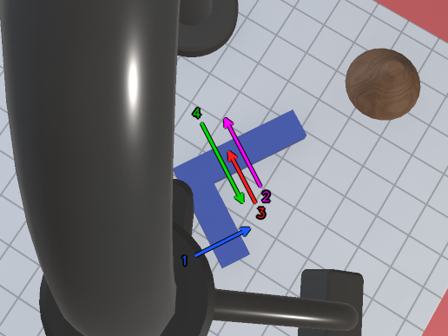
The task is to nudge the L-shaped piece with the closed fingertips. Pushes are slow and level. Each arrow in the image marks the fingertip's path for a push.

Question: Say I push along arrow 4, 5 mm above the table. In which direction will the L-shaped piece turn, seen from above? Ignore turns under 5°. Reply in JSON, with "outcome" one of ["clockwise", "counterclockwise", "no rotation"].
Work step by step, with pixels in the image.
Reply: The push goes from (201, 123) to (242, 201).
In the image, it goes mostly down.
The center of mass is at (231, 179).
The push's line passes through the center of mass.
Pushing down, through the center of mass, slides it with almost no turn.
Answer: {"outcome": "no rotation"}
